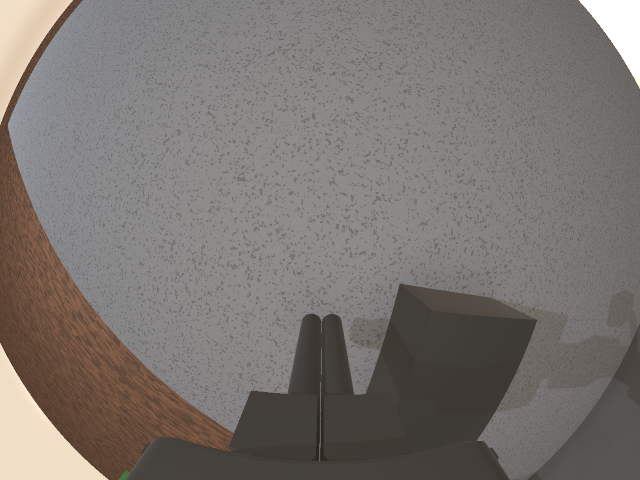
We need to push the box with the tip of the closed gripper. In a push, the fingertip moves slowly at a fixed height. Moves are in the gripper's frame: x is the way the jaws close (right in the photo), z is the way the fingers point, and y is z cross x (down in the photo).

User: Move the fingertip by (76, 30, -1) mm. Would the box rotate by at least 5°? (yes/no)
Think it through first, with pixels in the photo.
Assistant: The push goes from (321, 328) to (422, 360).
In the photo, it goes mostly right.
The center of mass is at (443, 374). Projected to the push's height, it's at (436, 365).
The push's line passes through the center of mass.
Pushing right, through the center of mass, slides it with almost no turn.
Answer: no

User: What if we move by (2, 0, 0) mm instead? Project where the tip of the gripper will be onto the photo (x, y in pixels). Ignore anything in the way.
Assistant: (324, 328)

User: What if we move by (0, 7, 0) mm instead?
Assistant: (320, 337)

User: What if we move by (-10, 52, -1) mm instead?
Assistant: (307, 387)

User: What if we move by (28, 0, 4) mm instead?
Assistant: (362, 325)

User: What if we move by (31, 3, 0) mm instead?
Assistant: (367, 331)

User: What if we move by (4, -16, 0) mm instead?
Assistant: (327, 306)
